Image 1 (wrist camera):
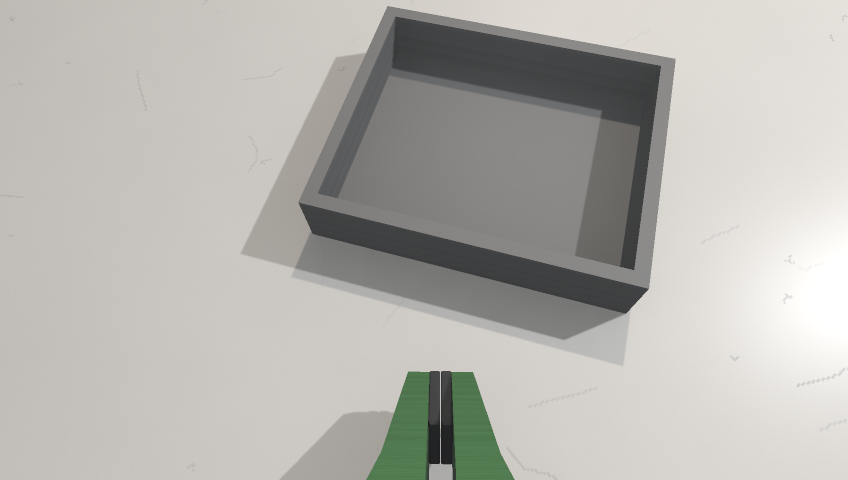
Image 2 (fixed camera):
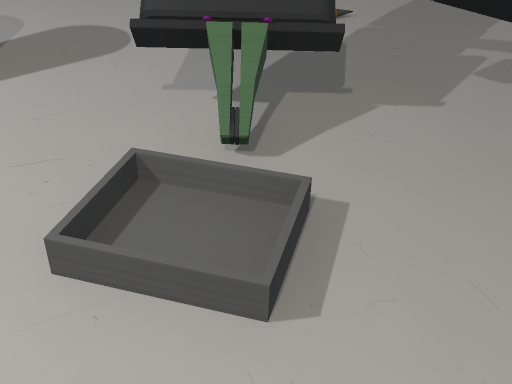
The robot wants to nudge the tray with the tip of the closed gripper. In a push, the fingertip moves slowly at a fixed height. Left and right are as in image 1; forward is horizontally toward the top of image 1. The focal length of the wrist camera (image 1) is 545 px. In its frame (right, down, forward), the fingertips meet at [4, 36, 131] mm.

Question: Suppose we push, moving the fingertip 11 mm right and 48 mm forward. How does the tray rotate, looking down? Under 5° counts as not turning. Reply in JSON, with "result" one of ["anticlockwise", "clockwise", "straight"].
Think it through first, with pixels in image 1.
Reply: The push goes from [440, 390] to [476, 215].
In image 1, it goes mostly up.
The center of mass is at [494, 152]. Projected to the push's height, it's at [496, 142].
The push's line passes through the center of mass.
Pushing up, through the center of mass, slides it with almost no turn.
Answer: {"result": "straight"}
